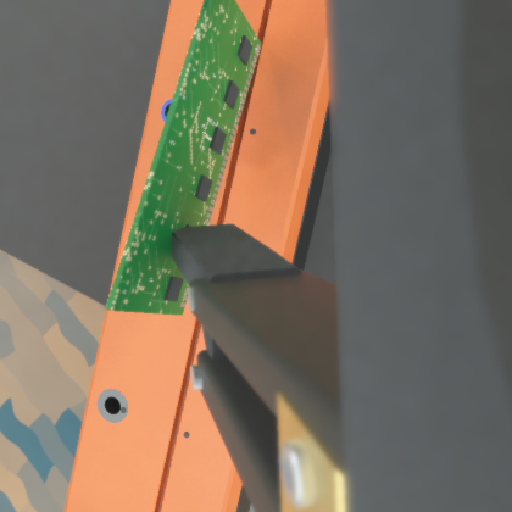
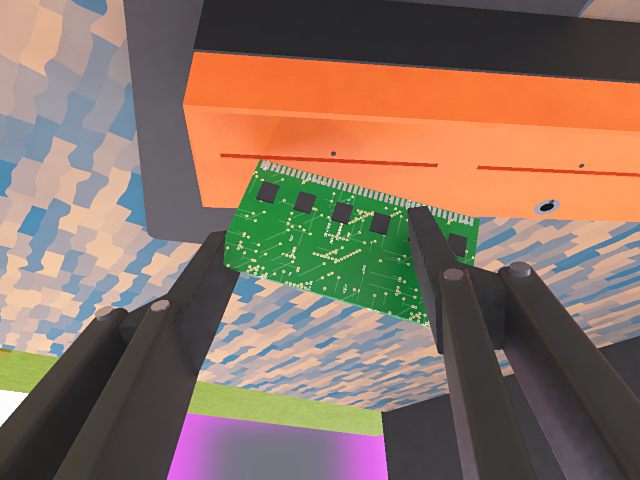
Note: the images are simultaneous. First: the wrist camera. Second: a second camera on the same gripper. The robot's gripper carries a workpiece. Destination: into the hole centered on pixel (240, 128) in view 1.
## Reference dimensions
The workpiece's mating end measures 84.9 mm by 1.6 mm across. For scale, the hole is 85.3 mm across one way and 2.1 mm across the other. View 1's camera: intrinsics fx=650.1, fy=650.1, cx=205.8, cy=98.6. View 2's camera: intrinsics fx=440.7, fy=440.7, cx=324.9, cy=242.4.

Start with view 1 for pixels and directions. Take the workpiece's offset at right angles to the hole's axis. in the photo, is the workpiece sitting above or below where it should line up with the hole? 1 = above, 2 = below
2
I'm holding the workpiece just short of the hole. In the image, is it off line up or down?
down
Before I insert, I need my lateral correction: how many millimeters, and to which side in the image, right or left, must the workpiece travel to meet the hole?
2.3 mm, right
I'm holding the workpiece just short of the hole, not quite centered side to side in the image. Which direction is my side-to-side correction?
Rightward.
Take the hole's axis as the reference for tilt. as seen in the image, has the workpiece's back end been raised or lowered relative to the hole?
it's been raised.
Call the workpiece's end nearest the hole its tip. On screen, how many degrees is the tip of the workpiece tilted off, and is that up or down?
18°, down
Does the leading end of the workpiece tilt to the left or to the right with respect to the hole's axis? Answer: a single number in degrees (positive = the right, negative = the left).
3
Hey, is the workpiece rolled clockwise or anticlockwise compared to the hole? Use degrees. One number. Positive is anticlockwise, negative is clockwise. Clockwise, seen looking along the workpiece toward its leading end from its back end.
1
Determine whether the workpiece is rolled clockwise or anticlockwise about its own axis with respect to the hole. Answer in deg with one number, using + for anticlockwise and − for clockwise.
1
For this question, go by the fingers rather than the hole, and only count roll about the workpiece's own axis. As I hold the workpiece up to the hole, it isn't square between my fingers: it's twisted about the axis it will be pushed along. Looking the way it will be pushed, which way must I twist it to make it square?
Counterclockwise
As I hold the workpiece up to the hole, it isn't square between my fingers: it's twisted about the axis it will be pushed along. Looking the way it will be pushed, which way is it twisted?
Clockwise
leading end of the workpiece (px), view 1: (221, 172)
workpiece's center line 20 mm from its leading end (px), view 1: (200, 156)
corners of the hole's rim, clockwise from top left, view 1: (265, 1), (271, 3), (216, 253), (210, 251)
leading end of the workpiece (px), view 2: (367, 189)
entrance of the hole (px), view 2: (332, 161)
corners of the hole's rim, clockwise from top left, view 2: (224, 154), (434, 164), (433, 167), (225, 158)
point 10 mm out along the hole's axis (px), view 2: (333, 180)
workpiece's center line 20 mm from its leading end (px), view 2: (355, 233)
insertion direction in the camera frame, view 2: [-0.04, -0.83, 0.56]
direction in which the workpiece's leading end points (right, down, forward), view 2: [0.27, -0.84, 0.47]
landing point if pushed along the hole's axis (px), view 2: (364, 161)
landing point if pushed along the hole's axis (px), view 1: (233, 167)
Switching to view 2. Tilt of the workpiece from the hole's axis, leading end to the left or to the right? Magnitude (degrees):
18° right
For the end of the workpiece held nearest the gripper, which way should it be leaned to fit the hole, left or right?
right
